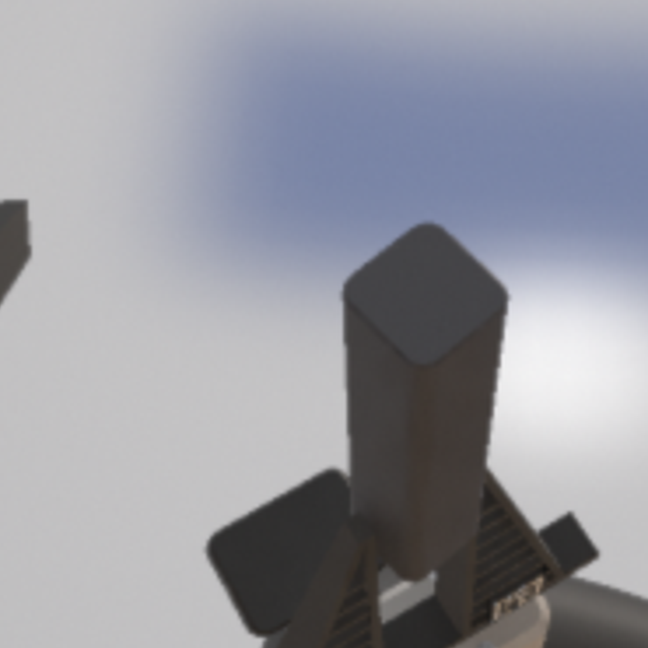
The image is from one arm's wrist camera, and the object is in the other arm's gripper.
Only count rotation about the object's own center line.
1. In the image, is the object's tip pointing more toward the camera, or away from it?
toward

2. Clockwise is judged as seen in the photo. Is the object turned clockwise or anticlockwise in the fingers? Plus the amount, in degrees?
11° anticlockwise

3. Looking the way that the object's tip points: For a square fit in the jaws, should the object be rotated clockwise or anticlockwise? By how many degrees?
11° anticlockwise

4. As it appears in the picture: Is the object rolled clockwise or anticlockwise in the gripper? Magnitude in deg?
11° anticlockwise
